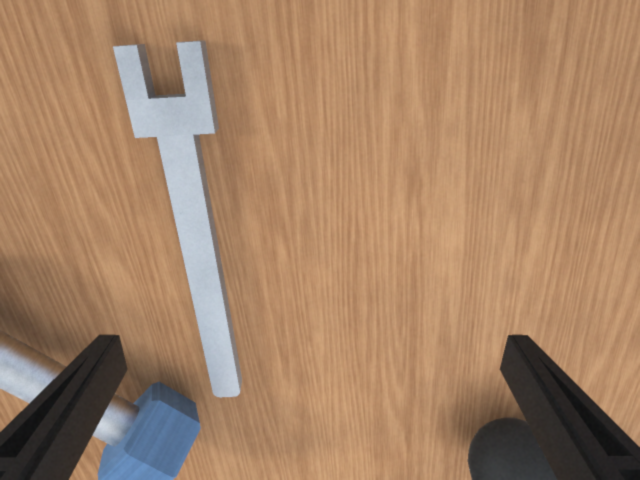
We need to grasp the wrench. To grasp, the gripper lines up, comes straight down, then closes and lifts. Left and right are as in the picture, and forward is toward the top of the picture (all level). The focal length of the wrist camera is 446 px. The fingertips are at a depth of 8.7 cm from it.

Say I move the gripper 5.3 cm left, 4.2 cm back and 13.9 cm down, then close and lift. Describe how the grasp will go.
It's held firmly, and lifts cleanly.

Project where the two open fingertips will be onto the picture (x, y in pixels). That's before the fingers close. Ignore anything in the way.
(140, 235) and (284, 235)

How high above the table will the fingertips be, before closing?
0.5 cm

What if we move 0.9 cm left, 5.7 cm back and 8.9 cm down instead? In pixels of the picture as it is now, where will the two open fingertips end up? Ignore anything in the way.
(209, 316) and (380, 316)

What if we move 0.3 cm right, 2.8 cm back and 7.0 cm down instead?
(222, 283) and (426, 283)

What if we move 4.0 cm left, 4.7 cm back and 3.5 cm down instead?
(67, 393) and (304, 393)

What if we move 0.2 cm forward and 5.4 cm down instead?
(192, 227) and (436, 227)

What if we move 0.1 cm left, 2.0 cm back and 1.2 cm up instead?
(115, 476) and (505, 475)

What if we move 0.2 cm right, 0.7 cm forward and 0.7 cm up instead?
(110, 345) and (534, 345)

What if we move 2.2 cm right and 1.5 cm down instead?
(248, 306) and (575, 306)

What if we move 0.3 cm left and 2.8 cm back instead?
(137, 449) and (469, 449)
